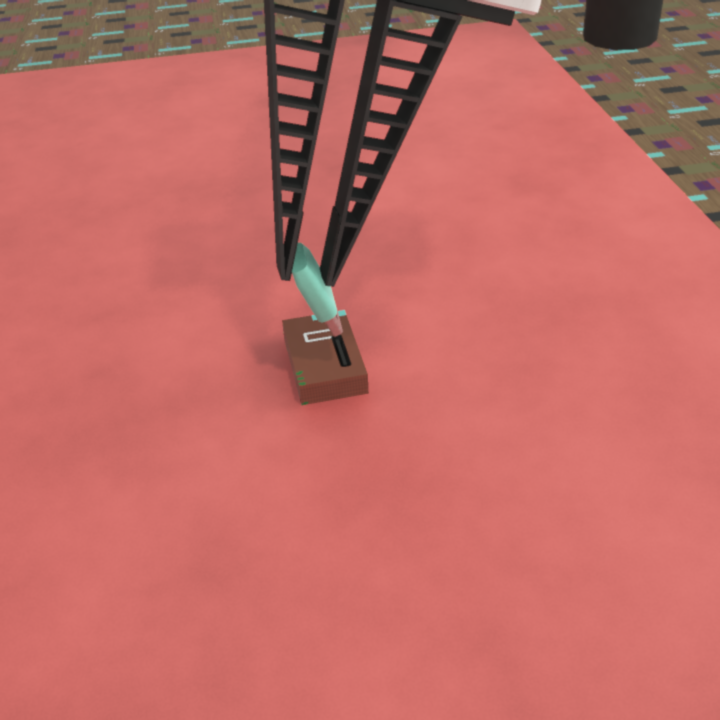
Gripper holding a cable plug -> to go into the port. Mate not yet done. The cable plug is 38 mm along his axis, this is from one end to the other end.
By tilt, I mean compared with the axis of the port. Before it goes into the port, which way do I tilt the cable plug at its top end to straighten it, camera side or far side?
Far side

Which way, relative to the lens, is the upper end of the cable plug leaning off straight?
Toward the lens

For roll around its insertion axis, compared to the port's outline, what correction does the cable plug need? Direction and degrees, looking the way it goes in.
Counterclockwise 3.0°

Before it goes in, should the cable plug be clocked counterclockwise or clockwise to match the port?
counterclockwise

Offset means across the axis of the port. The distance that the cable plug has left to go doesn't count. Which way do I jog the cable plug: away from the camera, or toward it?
away

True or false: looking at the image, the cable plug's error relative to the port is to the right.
False

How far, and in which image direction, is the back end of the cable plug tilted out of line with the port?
21.2° to the left

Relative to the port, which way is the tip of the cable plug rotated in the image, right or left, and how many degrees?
Right, 21.2 degrees
